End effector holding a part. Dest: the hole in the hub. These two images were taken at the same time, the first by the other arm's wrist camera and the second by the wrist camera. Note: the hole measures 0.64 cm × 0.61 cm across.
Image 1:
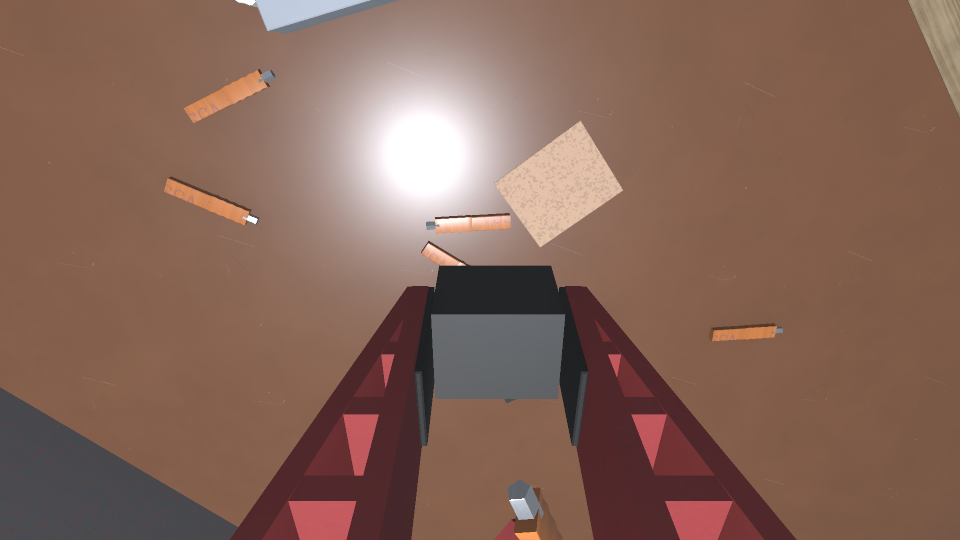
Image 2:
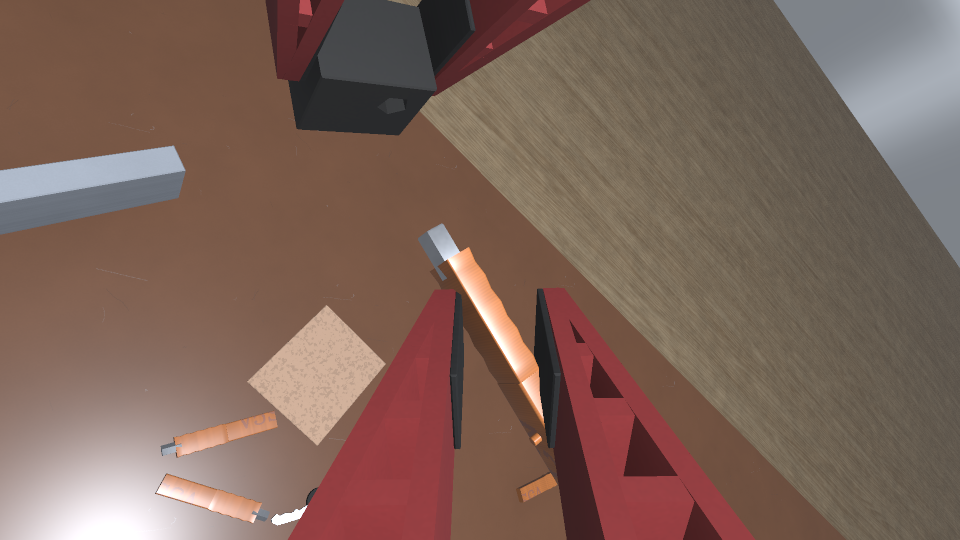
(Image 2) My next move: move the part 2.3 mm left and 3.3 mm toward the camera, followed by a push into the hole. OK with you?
Not yet. That move goes the wrong way. Tilt the part's rear end 19° left and 9° toward the camera, pivoting on its tip. Roll it 11° clockwise, as seen from its rear end. Shift the part 2.3 mm left and 3.3 mm away from the camera. Then slide it straight in.
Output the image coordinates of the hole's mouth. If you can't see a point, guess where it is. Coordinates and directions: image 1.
(519, 376)
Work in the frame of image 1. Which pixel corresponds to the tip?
(518, 490)
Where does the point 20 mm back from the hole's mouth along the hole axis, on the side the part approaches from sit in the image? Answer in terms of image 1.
(516, 446)
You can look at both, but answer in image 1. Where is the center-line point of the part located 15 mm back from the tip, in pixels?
(538, 532)
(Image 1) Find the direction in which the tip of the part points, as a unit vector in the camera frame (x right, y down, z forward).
[-0.35, -0.85, -0.39]
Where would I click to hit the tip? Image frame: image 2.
(431, 230)
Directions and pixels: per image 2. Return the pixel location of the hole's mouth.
(393, 105)
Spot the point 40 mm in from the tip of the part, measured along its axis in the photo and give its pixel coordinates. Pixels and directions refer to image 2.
(533, 402)
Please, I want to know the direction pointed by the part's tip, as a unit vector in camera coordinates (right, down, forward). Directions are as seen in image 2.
[-0.51, -0.86, -0.02]
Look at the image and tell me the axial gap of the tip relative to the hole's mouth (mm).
29.3 mm
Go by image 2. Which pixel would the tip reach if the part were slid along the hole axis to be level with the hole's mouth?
(402, 95)
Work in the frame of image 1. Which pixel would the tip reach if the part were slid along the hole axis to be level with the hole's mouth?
(523, 389)
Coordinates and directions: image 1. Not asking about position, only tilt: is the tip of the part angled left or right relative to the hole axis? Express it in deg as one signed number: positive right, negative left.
-21
